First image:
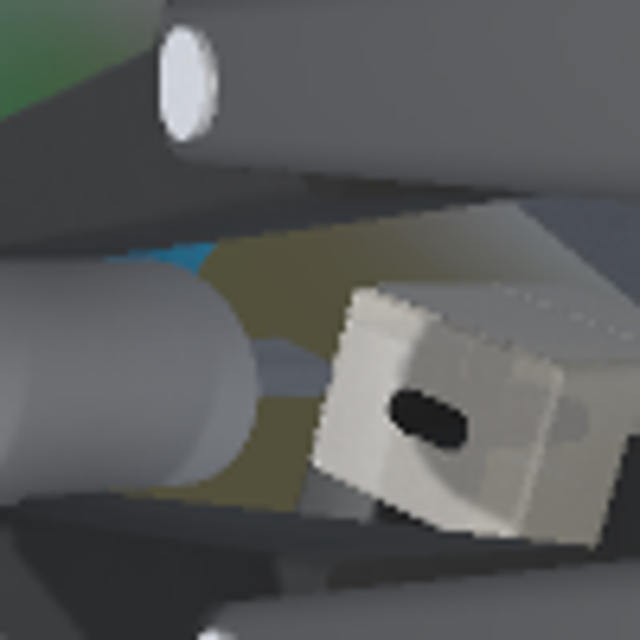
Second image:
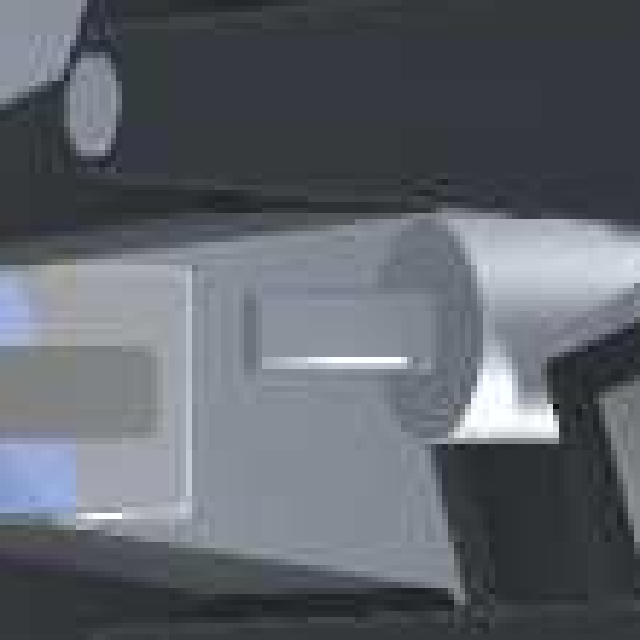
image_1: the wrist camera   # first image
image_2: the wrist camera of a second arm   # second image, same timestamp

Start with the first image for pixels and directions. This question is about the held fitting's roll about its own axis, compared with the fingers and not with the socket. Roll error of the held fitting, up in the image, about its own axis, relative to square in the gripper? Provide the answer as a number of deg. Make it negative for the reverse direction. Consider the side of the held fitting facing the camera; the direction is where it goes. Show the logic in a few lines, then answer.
Across its tip, its midline runs from [294, 384] to [304, 348]
Square in the fingers, that would run from [300, 385] to [298, 346]
So it's rolled about 23° down in the image
Final answer: -23

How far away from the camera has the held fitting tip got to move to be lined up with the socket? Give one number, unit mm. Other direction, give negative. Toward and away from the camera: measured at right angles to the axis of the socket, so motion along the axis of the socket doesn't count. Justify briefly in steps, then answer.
The first image: tip at [299, 366], socket at [427, 419]
The second image: tip at [250, 331], socket at [147, 392]
Let g be the gap along the axis, d the offset away from the first image's camera, and s the offset downward in the first image
s ≈ -3.9 mm
In the first image it looks 7.5 mm out along the axis: 0.59 g + 0.81 d + 0.02 s = 7.5
In the second image it looks 7.0 mm out along the axis: 0.9 g + 0.18 d + 0.4 s = 7.0
Solving: g = 8.9 mm, d = 2.8 mm
Final answer: -2.8
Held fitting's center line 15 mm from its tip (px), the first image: [139, 372]
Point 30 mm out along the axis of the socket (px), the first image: [109, 438]
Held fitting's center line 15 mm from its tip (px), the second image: [446, 329]
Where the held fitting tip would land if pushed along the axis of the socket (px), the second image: [130, 332]
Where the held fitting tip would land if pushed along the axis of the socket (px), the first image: [387, 362]

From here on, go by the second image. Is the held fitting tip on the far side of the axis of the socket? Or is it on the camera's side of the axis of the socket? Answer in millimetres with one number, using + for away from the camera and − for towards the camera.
2.5
